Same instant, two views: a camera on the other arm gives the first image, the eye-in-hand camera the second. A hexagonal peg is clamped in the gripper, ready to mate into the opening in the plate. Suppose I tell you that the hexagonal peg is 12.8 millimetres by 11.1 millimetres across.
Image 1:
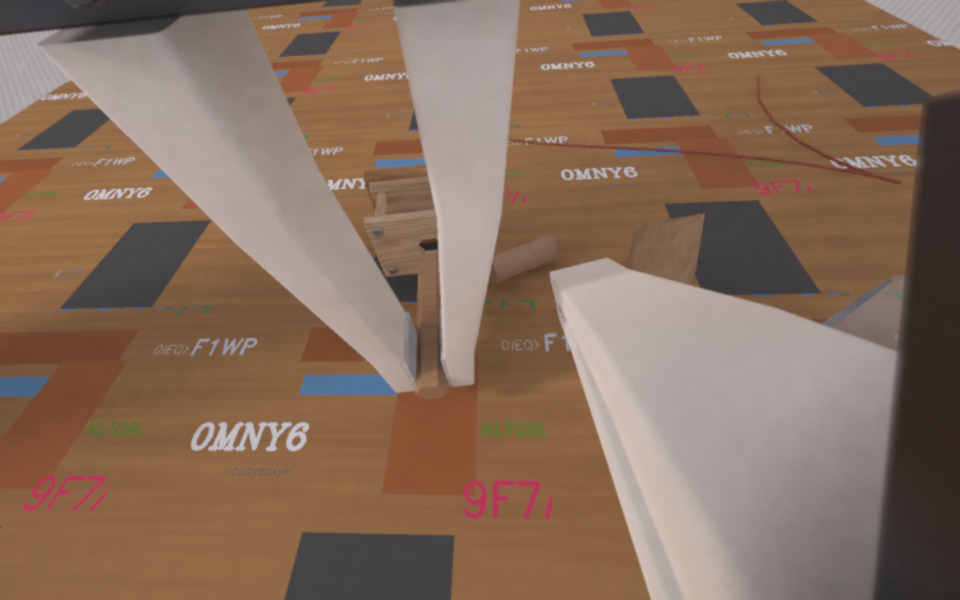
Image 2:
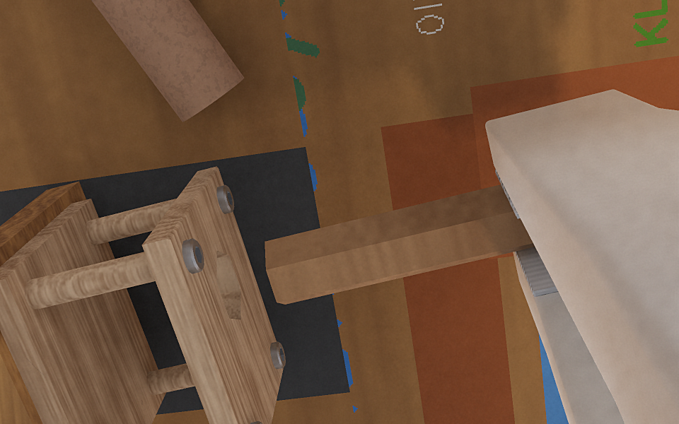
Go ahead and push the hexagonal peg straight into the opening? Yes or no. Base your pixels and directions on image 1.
Yes. It's lined up and straight, so guide it straight in.

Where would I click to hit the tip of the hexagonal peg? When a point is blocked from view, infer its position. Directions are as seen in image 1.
(431,260)

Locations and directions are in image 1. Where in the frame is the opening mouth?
(430,247)

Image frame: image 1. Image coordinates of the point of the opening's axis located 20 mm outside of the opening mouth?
(430,277)

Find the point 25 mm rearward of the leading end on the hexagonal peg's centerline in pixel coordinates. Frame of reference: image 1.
(431,300)

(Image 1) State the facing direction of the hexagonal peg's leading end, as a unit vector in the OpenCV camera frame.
[-0.08, -0.80, 0.60]

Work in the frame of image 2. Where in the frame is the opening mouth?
(229,285)

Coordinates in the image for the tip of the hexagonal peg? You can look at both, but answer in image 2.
(275,273)

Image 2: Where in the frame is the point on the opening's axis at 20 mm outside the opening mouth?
(334,260)

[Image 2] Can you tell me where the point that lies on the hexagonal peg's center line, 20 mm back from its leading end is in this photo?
(382,248)

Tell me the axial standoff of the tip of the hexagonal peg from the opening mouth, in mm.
9

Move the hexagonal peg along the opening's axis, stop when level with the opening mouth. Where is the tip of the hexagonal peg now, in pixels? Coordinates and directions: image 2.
(228,284)

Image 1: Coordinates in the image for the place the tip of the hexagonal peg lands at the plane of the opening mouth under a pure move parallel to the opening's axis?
(430,247)
